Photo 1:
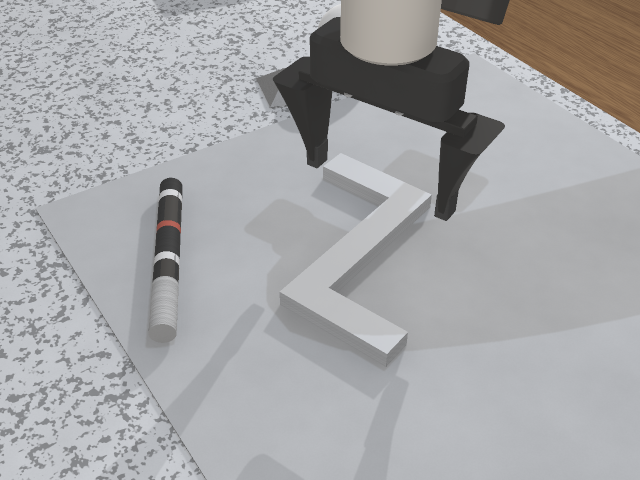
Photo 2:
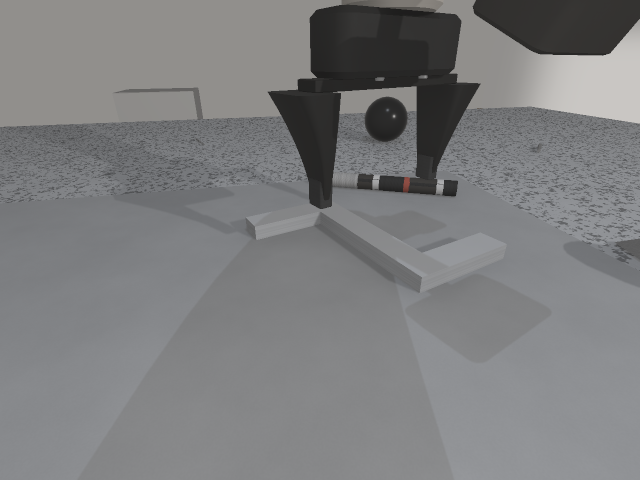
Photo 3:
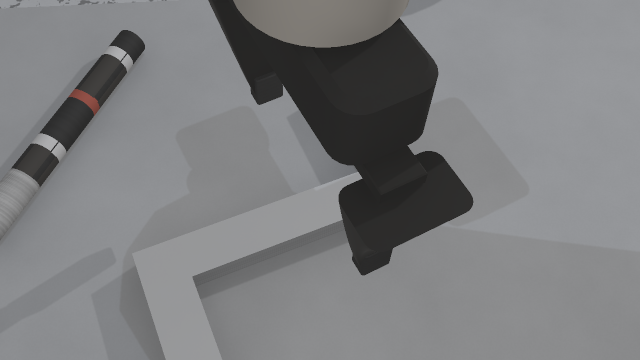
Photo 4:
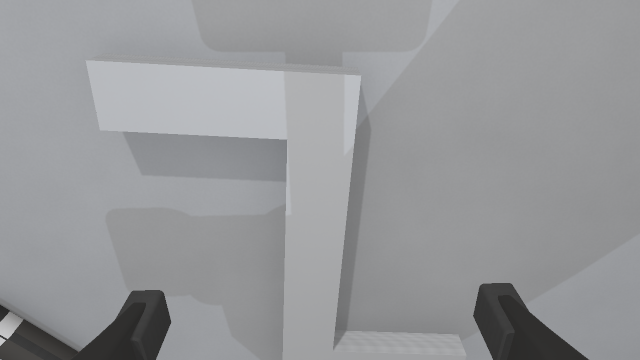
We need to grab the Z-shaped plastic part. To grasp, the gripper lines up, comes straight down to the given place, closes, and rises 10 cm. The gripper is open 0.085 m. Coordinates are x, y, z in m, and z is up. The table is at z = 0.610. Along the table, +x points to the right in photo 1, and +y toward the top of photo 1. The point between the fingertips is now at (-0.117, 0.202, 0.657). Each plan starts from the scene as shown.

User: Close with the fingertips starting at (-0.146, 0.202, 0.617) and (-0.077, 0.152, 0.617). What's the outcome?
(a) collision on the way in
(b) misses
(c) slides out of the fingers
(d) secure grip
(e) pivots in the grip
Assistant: d

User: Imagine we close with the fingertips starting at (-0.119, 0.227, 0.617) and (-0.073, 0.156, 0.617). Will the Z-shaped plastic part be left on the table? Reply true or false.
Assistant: false

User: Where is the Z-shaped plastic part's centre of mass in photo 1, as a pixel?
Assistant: (360, 246)

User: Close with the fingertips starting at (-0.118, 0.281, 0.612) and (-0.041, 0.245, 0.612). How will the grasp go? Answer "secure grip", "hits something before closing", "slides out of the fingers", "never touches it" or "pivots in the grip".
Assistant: hits something before closing

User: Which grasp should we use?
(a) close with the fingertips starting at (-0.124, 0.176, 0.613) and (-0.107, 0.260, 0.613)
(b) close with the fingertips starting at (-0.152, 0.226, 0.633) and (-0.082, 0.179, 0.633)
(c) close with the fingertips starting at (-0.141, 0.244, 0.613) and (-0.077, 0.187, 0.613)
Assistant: (c)

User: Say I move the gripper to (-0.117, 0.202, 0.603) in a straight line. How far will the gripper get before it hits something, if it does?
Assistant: About 0.049 m

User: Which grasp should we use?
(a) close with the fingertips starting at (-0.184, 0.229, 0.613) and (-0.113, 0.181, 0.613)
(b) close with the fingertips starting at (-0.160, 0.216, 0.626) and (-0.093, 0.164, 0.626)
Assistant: (a)

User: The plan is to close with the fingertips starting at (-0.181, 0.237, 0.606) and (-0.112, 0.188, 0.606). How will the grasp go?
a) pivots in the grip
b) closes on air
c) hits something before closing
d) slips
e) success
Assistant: c
